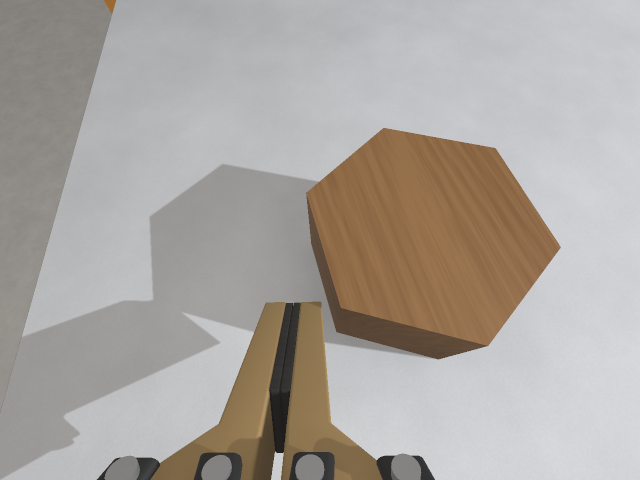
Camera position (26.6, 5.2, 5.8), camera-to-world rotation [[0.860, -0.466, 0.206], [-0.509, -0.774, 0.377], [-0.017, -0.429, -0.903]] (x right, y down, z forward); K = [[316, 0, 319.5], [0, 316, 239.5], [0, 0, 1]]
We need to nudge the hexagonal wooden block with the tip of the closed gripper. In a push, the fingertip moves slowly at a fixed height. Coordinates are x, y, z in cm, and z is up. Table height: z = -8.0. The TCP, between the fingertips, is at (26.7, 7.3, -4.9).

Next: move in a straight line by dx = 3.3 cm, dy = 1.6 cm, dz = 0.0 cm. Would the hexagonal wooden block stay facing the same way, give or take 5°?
No
